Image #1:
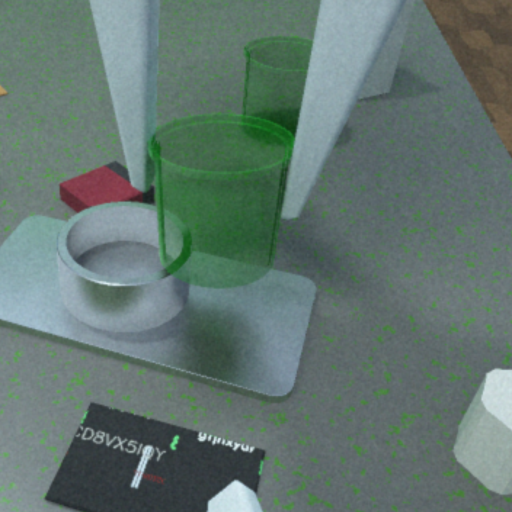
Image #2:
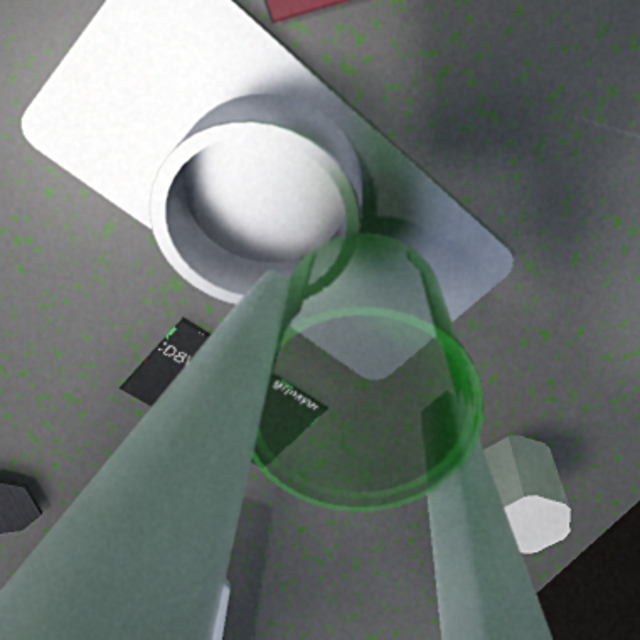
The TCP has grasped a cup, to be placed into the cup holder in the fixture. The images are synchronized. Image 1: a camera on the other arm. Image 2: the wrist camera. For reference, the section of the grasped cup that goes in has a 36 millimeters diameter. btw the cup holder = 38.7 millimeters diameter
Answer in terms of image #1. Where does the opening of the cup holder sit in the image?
(124, 239)
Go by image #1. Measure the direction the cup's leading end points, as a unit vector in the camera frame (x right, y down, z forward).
[0.03, 0.83, 0.56]
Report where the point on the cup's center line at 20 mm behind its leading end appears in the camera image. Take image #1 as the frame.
(218, 199)
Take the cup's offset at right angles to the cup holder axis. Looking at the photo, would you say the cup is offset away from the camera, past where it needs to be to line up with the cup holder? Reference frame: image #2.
Yes
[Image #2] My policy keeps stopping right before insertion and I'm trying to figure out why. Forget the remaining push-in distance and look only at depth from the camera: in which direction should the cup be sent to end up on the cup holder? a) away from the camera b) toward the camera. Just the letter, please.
b
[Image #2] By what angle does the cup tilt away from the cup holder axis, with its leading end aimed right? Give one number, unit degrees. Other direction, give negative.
+1.1
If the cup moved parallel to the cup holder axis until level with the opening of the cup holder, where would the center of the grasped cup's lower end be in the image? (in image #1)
(215, 259)
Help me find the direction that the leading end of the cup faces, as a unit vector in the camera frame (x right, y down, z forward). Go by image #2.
[-0.05, -0.34, 0.94]
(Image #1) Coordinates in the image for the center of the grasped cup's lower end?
(216, 254)
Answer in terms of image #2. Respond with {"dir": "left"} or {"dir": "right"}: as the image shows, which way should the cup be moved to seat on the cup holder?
{"dir": "left"}
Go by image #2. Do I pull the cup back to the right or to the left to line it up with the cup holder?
left
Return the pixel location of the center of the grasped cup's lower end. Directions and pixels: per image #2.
(363, 306)
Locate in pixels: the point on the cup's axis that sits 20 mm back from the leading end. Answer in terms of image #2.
(363, 354)
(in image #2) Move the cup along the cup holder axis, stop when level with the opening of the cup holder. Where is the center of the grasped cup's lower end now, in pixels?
(364, 301)
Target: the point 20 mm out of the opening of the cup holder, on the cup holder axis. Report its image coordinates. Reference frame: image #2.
(238, 270)
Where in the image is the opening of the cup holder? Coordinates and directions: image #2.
(256, 222)
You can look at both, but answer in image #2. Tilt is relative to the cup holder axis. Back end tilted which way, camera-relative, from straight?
Toward the camera.
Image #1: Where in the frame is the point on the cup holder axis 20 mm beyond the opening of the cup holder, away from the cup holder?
(124, 188)
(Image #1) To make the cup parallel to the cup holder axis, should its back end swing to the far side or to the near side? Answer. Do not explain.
near side
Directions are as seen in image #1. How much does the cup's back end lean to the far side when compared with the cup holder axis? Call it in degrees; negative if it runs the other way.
+5.6
